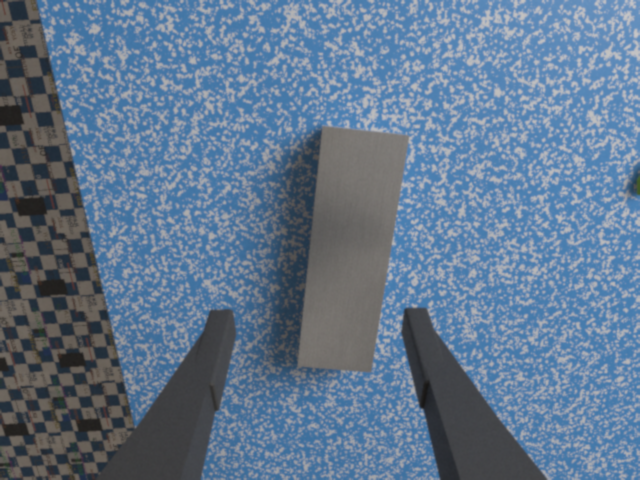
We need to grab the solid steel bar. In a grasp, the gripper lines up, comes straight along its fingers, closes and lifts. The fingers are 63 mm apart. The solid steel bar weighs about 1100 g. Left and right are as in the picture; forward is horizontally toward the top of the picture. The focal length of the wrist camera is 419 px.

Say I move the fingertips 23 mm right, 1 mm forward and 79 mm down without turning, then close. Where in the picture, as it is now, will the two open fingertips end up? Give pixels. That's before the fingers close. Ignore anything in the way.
(303, 254) and (416, 253)

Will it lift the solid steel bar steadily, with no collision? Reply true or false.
true
